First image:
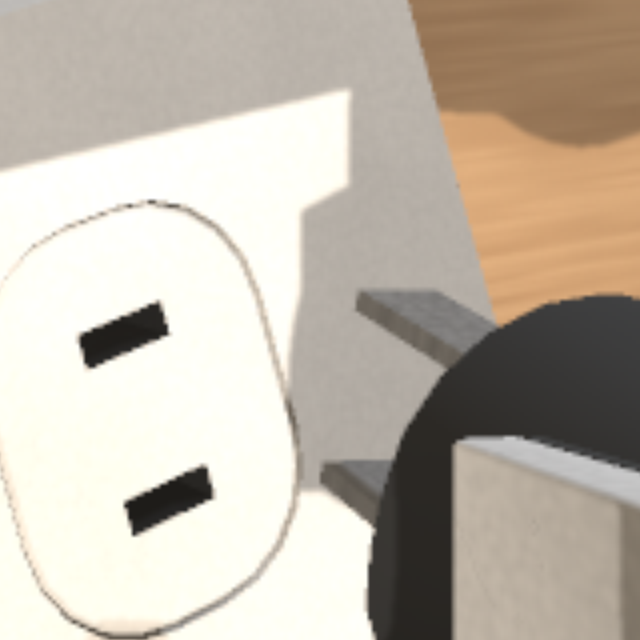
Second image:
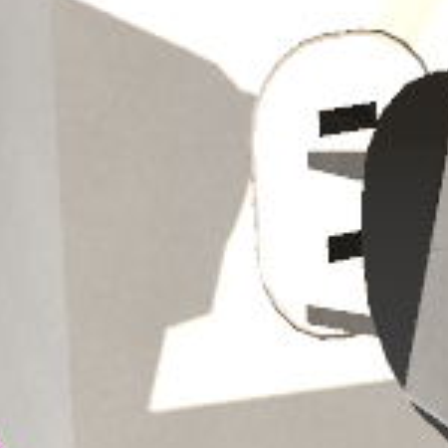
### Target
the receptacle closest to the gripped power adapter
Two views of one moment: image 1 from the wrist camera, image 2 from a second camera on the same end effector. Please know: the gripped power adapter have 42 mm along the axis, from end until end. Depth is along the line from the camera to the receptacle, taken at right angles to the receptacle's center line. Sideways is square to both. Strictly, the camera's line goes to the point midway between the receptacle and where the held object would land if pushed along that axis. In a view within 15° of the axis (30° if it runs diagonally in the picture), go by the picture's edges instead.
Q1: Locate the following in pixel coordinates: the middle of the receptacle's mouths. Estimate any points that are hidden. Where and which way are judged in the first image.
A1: [147, 417]
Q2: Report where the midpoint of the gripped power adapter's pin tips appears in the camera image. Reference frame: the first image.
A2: [373, 383]
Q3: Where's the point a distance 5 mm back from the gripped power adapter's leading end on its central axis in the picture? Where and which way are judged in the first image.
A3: [424, 419]
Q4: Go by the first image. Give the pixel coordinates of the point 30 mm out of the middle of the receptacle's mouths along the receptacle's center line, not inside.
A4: [474, 545]
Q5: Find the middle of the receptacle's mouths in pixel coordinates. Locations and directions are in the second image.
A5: [352, 181]
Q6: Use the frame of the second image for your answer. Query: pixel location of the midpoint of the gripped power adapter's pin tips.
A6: [330, 240]
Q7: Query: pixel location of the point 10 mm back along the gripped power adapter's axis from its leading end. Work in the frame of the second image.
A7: [422, 248]
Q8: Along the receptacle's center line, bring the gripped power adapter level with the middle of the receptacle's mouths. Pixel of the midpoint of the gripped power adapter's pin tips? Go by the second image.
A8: [257, 203]
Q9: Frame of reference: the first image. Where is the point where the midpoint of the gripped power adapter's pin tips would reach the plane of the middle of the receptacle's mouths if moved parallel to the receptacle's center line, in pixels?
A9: [272, 355]
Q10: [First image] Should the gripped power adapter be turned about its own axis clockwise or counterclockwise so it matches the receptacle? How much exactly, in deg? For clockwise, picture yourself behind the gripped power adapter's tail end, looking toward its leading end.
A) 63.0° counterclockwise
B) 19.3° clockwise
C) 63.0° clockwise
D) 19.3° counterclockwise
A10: D
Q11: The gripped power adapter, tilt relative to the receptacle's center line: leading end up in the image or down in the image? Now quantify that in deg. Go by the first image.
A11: Up, 15.8°
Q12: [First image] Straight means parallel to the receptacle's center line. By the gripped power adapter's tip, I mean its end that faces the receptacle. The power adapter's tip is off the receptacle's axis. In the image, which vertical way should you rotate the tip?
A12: Down
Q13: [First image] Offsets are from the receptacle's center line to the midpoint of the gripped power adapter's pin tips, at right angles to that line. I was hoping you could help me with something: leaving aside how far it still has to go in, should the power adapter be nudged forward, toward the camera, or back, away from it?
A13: forward
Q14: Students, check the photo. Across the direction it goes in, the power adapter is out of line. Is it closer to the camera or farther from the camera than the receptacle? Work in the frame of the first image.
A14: Farther
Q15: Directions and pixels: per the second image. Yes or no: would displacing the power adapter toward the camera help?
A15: No
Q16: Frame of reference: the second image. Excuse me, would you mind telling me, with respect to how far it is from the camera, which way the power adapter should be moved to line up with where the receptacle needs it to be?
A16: Farther from the camera
